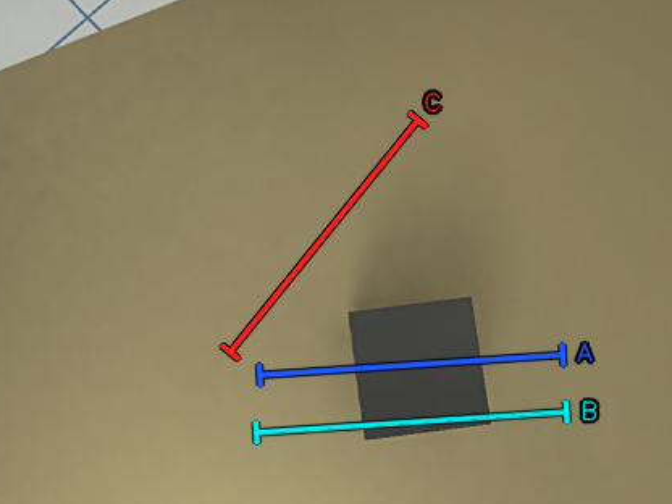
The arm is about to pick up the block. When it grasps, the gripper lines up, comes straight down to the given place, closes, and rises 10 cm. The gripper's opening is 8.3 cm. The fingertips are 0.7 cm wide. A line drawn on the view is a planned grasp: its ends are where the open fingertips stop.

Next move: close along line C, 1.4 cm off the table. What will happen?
The fingers miss it, and close on air.
